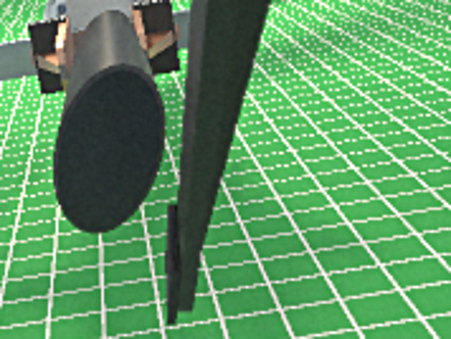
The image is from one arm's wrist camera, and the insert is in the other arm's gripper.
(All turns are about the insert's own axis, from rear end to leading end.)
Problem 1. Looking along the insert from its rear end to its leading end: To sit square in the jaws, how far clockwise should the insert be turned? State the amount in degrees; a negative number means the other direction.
25
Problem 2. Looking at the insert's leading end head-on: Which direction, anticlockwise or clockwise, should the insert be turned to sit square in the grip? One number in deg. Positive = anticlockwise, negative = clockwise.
25
